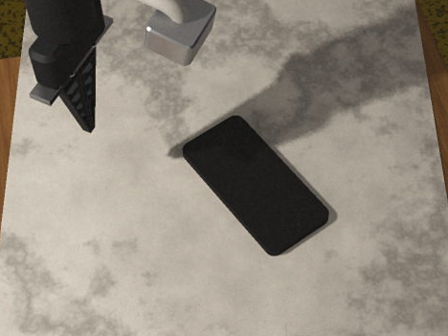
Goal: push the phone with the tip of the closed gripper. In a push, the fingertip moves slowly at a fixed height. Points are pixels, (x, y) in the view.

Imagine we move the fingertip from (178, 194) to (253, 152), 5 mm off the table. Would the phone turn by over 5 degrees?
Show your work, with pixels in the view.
In the view, it goes mostly right.
The center of mass is at (254, 182).
The push's line passes above the center of mass.
Pushing right, above the center of mass, turns it clockwise.
Answer: Yes.
